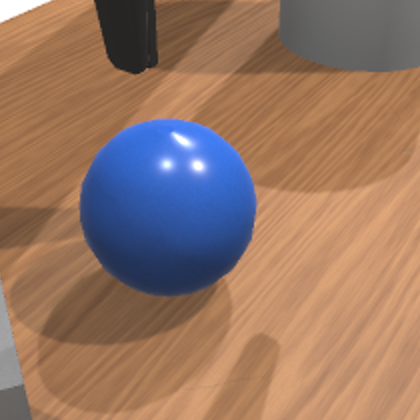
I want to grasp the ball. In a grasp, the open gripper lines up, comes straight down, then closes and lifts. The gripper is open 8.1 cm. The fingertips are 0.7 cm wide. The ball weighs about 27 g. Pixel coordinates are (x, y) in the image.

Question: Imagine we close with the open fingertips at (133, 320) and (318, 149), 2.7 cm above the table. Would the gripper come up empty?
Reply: Yes.
